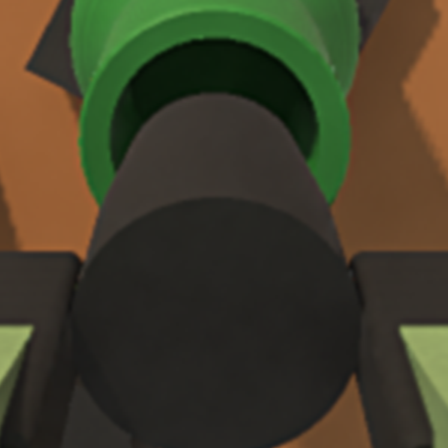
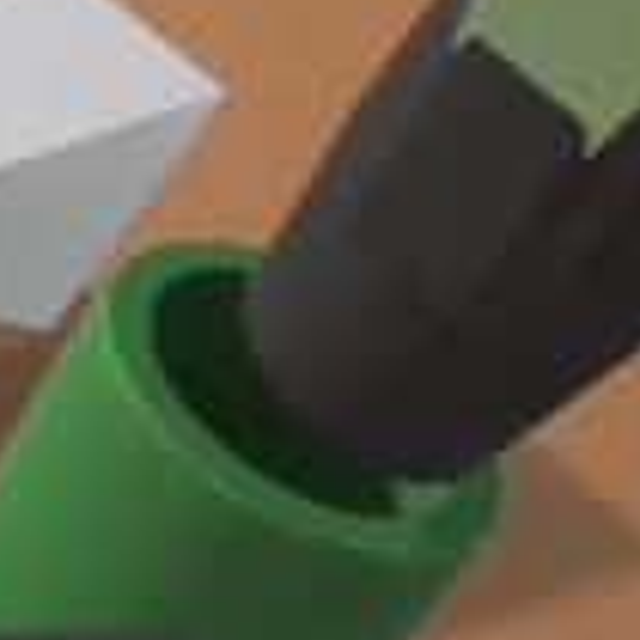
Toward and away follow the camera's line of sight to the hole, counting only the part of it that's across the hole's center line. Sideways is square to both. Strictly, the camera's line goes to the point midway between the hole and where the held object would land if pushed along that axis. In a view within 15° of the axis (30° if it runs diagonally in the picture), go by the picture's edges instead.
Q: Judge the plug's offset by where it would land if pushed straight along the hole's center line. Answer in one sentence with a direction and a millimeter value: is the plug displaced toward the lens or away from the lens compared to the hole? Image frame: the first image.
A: It is displaced 2 mm away from the lens.
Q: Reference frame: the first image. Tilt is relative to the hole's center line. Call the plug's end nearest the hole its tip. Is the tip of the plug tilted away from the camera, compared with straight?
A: No
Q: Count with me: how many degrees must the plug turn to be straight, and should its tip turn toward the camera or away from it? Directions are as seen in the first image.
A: 6.3 degrees, away from the camera.
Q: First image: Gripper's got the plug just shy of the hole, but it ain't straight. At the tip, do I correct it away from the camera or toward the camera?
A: Away
